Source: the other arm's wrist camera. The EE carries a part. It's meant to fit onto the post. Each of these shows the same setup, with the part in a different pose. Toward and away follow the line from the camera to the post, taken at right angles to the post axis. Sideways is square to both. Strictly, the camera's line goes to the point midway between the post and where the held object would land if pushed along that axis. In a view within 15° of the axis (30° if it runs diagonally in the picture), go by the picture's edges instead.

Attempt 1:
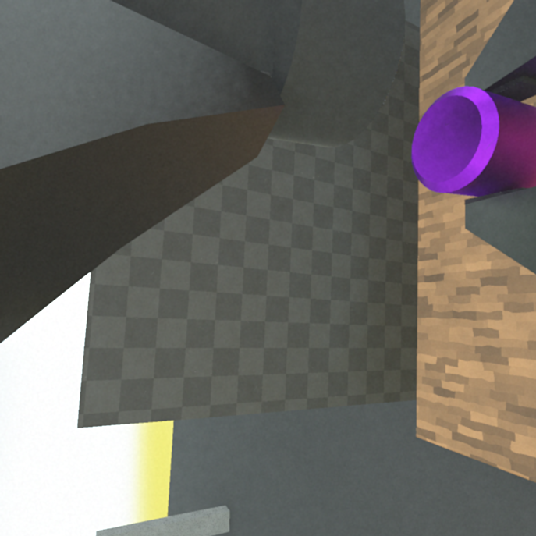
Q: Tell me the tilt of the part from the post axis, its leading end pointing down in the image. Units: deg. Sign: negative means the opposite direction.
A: 0
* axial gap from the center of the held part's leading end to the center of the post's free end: 21.6 mm

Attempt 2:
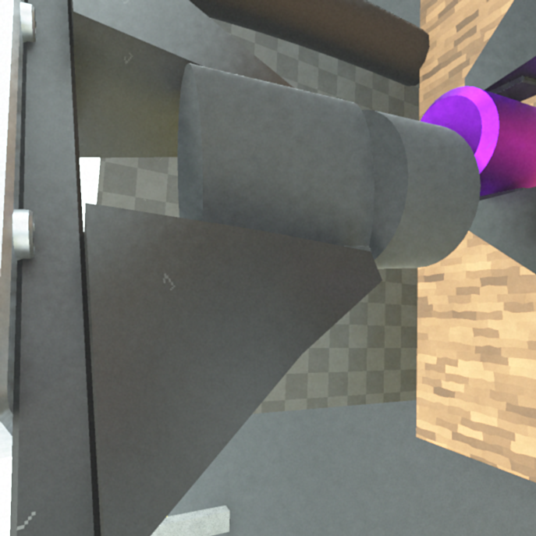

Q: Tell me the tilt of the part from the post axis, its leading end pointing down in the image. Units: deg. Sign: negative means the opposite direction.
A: 0
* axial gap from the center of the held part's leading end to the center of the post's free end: 0.2 mm

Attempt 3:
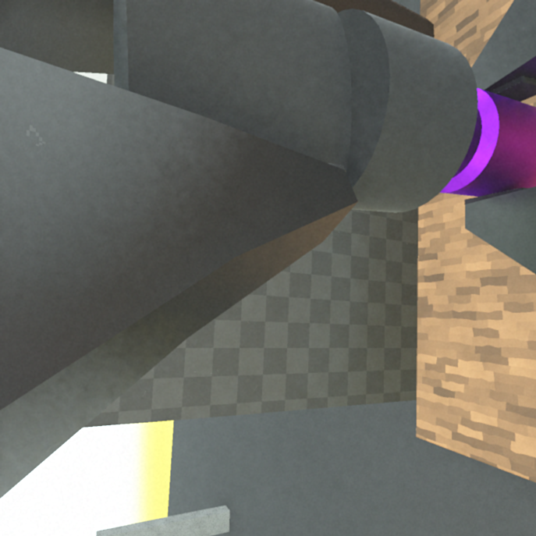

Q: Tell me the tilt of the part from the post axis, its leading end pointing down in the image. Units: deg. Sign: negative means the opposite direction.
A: 0
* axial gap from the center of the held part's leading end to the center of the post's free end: 10.7 mm

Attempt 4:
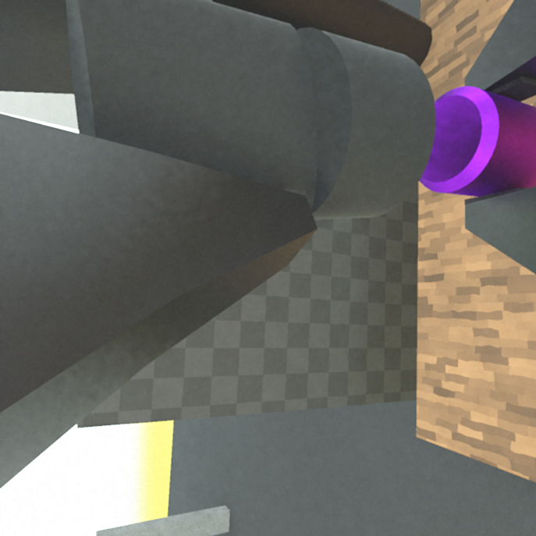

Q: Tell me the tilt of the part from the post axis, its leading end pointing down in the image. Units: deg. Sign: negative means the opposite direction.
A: -3
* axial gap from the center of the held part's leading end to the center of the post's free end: 15.4 mm

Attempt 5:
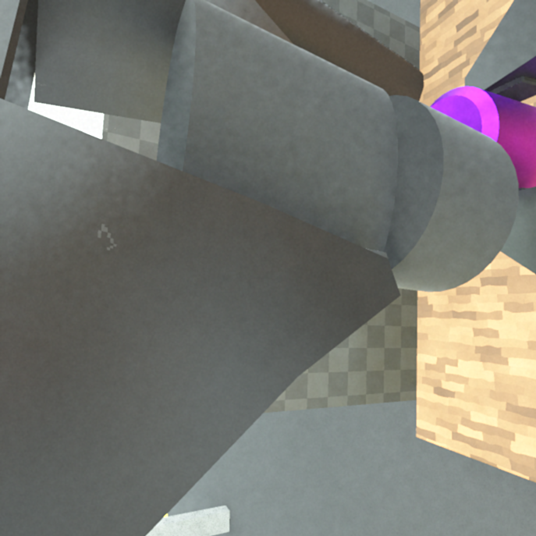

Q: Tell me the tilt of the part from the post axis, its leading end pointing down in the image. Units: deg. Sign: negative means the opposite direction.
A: 8
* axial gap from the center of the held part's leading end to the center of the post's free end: 6.2 mm

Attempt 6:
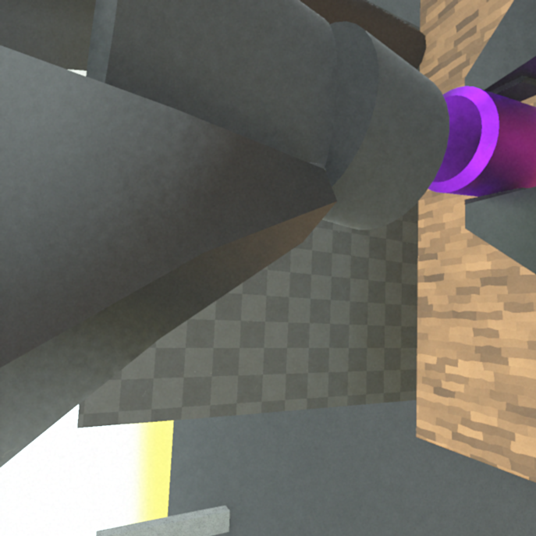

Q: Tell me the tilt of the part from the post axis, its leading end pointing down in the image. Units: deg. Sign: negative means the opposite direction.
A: 11
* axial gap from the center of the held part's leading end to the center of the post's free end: 14.2 mm

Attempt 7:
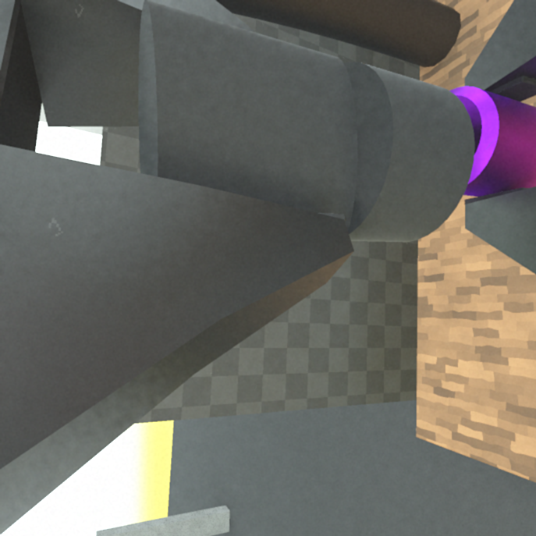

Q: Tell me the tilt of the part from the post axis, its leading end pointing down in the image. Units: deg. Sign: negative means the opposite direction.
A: 0
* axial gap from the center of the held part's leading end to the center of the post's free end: 7.0 mm

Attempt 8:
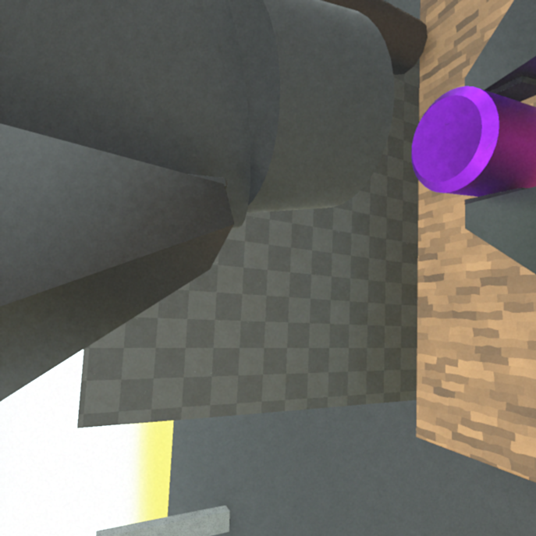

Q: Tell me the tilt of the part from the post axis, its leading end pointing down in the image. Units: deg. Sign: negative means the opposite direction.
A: -5
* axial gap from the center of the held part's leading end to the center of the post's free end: 29.4 mm
